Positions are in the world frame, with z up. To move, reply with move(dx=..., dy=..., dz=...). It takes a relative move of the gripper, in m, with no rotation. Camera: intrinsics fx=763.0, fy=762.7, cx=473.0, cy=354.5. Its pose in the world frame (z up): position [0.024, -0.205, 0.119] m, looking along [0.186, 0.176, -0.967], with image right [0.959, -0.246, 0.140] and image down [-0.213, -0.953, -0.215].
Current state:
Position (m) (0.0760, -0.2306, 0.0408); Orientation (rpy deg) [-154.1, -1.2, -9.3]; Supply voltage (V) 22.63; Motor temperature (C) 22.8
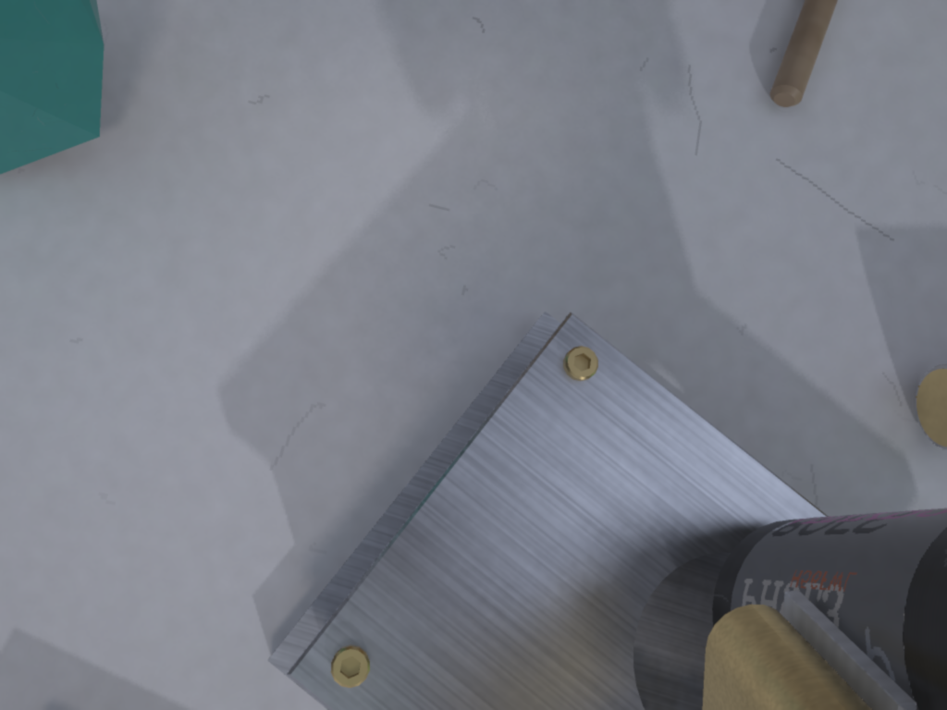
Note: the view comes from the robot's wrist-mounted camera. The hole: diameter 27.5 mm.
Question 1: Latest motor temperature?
22.8 C
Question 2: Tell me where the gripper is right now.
(0.0760, -0.2306, 0.0408)
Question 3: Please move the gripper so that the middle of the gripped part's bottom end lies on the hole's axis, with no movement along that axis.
move(dx=-0.0084, dy=-0.0035, dz=0.0000)
